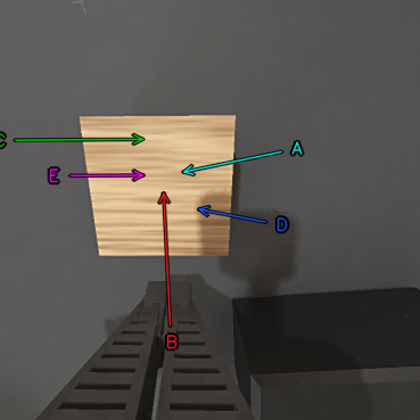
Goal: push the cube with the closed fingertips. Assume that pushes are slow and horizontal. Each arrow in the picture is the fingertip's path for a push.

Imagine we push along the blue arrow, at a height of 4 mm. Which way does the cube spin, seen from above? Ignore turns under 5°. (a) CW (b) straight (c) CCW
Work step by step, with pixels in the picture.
The push goes from (265, 222) to (199, 209).
In the picture, it goes mostly left.
The center of mass is at (167, 179). Projected to the push's height, it's at (171, 172).
The push's line passes below the center of mass.
Pushing left, below the center of mass, turns it clockwise.
Answer: a
